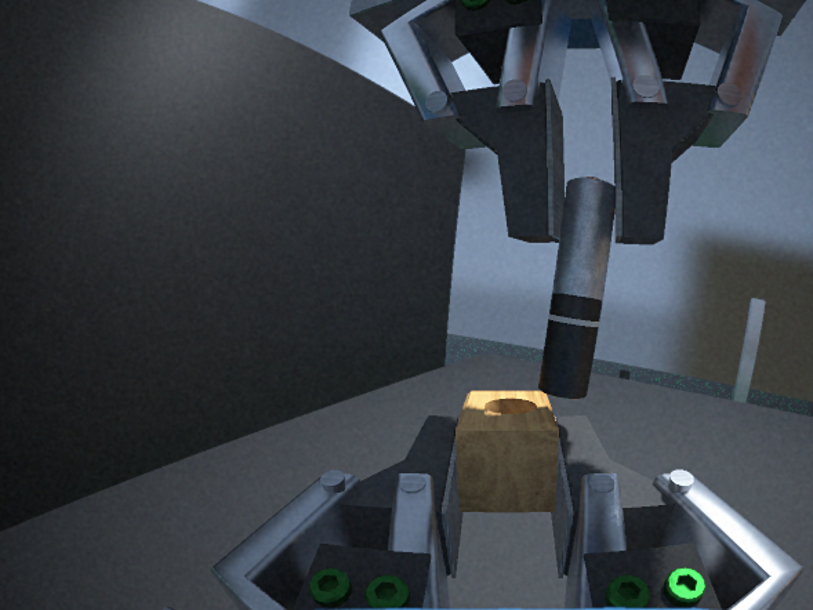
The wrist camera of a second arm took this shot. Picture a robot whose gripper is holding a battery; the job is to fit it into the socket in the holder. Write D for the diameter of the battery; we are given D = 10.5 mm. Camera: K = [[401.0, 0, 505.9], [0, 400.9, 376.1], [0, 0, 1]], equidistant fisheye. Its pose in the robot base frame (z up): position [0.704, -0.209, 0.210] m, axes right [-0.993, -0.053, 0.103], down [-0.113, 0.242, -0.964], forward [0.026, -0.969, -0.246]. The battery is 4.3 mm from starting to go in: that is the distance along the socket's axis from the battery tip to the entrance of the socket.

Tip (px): (562, 392)
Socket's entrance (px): (510, 405)
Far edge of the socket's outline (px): (512, 398)
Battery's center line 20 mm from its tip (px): (577, 297)
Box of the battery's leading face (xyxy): [538, 385, 585, 399]
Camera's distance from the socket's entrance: 9.0 cm
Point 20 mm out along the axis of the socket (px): (510, 315)
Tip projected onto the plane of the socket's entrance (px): (561, 411)

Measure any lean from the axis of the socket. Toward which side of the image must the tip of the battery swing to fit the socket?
Right

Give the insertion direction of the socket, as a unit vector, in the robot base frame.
[-0.10, 0.01, -0.99]

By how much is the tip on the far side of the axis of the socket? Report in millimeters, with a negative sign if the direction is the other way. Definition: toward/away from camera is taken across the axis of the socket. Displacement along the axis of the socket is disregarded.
-4

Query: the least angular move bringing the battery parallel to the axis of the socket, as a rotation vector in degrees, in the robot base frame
[-1, 7, 0]

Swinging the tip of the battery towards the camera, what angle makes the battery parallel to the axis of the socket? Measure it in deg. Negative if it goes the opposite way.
-1

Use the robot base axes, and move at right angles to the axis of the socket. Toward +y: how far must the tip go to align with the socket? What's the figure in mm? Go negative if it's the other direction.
-4
